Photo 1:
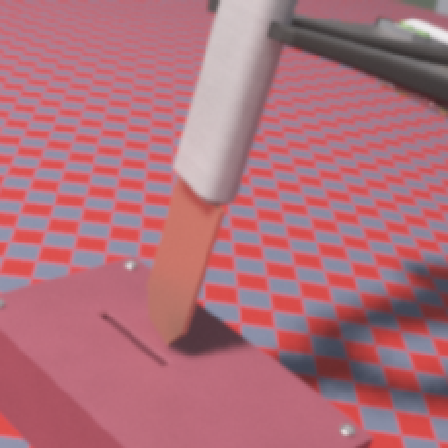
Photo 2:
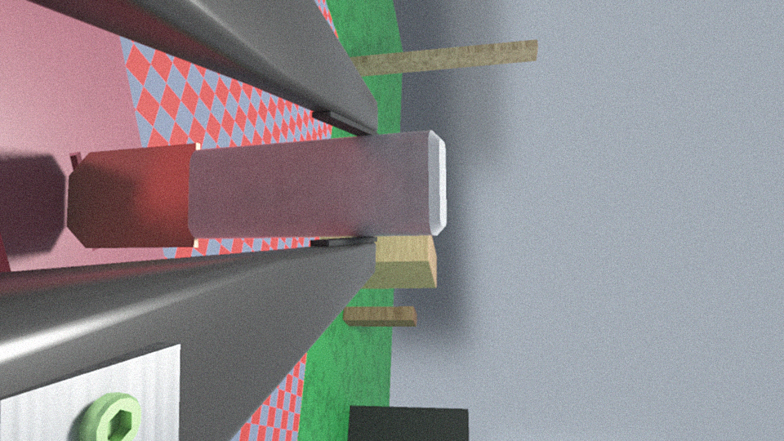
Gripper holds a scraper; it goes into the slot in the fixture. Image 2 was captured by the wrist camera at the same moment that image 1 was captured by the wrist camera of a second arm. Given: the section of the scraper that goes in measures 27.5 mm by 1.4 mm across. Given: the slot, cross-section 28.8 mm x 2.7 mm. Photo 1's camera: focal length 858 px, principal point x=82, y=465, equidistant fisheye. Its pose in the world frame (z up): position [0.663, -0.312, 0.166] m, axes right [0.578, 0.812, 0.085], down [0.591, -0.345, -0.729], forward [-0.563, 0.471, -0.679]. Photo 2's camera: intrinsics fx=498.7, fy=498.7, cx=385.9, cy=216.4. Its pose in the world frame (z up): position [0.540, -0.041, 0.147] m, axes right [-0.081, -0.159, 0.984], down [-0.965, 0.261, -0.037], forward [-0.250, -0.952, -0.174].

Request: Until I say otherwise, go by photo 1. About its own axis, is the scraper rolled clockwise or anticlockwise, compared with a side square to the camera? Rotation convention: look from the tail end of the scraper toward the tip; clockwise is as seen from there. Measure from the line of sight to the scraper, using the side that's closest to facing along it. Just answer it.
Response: anticlockwise

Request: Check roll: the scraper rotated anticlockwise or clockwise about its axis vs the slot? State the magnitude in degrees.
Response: clockwise, 19°

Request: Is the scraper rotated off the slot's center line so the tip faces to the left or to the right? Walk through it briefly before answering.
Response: Tip at x=158, y=331
50 mm back along its center line: x=207, y=172
If it were straight, that would be at x=184, y=172
The difference has a component of 22.6 px to the right
At about 3.87 px/mm, that's 22.6 / 3.87 = 5.8 mm
Its tail end leans asin(5.8 / 50) = 7° that way, so its tip points to the left
Answer: left

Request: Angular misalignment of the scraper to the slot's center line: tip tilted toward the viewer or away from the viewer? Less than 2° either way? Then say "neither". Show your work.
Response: If it were straight, the scraper would be seen about 57° from end-on
It's seen about 61° from end-on
Its tail end leans 61 - 57 = 4° away from the viewer, so its tip points toward the viewer
Answer: toward

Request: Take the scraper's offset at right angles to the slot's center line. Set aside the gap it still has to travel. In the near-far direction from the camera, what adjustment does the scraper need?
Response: Move it nearer the camera.

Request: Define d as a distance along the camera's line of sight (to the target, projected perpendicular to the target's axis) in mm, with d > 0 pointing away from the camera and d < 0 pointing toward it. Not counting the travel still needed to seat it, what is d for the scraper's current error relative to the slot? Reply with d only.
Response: 3.7

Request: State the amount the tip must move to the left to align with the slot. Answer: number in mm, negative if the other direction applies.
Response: 6.8

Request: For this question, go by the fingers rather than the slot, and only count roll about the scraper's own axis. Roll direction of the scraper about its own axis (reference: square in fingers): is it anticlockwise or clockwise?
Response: clockwise
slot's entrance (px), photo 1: x=133, y=336
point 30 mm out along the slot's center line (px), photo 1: x=147, y=244
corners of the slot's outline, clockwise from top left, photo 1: x=100, y=313, x=107, y=311, x=169, y=361, x=162, y=364
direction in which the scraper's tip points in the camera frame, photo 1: [-0.21, 0.75, 0.62]
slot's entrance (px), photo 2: x=86, y=202
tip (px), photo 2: x=68, y=201
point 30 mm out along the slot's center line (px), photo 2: x=175, y=197
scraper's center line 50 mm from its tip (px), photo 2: x=213, y=194
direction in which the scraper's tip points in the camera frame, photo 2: [-0.95, 0.03, 0.31]
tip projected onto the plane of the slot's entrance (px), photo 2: x=66, y=201
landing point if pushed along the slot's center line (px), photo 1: x=158, y=333

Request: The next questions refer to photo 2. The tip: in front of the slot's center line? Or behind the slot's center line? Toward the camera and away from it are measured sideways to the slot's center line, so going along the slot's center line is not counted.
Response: in front

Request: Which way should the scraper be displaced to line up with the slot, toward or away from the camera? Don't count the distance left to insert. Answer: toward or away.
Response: away
